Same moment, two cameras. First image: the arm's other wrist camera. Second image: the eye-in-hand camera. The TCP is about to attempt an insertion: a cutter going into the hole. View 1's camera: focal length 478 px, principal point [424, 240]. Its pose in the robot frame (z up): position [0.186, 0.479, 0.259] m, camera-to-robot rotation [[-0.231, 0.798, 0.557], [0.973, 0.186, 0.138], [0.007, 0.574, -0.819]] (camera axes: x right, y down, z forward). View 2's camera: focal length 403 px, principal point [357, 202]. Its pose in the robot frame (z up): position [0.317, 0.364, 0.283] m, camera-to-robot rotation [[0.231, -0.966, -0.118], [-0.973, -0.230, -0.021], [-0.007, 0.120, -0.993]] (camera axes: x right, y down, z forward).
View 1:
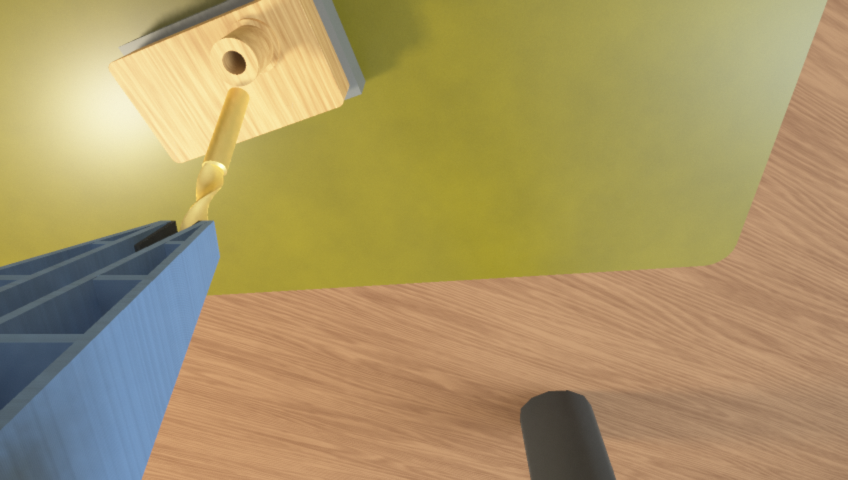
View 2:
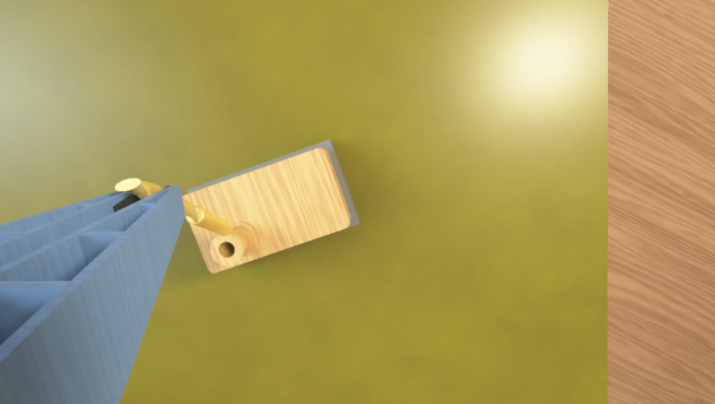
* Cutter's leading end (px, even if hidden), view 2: [225, 228]
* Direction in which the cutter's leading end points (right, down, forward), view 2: [0.02, 0.22, 0.98]
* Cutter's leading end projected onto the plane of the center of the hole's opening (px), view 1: [240, 93]
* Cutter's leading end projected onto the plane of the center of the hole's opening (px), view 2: [226, 228]
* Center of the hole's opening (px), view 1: [234, 62]
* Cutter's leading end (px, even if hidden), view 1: [239, 94]
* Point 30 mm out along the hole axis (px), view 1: [205, 87]
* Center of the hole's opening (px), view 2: [226, 249]
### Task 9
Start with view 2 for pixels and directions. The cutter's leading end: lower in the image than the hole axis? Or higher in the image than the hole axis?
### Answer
Higher
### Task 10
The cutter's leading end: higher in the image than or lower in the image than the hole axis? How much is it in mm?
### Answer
Higher, 11.7 mm
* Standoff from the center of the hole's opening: 1.2 mm
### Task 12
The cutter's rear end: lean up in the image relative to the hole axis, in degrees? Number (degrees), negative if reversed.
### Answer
19
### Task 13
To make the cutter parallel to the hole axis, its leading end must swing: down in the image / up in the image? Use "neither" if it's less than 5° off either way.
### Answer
Up
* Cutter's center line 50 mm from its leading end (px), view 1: [207, 190]
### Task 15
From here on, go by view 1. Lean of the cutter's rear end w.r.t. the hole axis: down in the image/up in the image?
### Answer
Down
